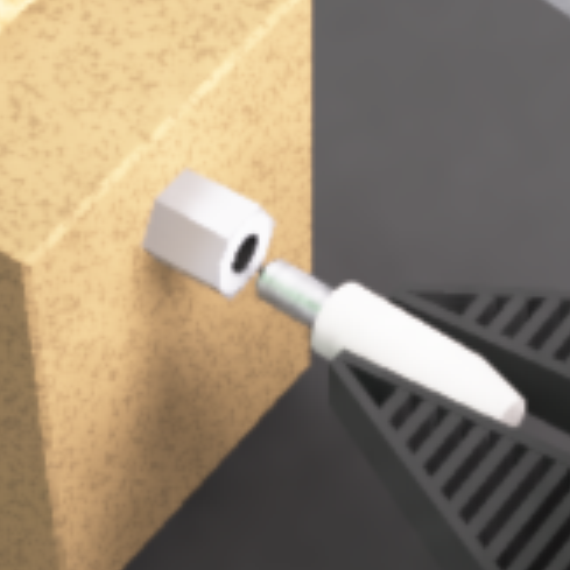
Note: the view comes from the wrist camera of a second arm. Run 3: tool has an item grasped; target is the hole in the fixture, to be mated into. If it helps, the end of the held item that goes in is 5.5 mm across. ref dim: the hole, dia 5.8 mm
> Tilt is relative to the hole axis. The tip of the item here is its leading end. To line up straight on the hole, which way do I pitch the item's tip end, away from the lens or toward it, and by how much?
Toward the lens, 3°
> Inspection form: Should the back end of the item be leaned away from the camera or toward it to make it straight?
The back end should be leaned 3° away from the camera.
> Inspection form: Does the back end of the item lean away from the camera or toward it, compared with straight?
The back end leans 3° toward the camera.
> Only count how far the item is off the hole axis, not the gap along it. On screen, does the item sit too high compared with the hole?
No
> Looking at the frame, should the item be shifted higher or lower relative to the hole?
Higher
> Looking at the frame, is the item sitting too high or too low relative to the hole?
Too low
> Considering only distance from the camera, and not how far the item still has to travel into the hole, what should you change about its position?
Move it closer to the camera
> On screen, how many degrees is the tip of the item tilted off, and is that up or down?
3°, up
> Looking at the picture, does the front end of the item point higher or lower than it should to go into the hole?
higher
